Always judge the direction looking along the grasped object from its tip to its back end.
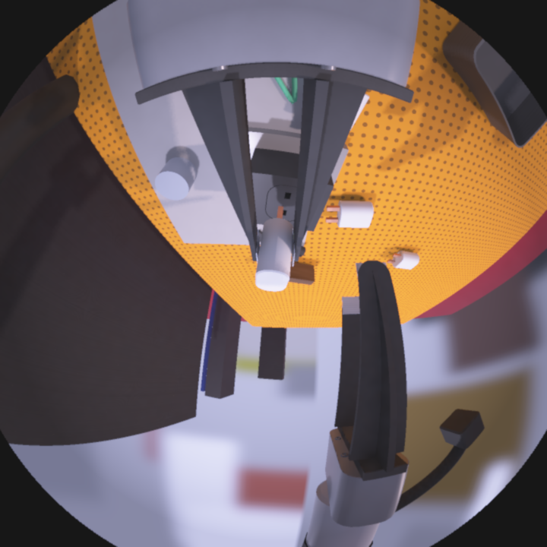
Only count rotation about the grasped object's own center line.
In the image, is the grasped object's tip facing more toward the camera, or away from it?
away
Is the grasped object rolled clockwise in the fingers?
no
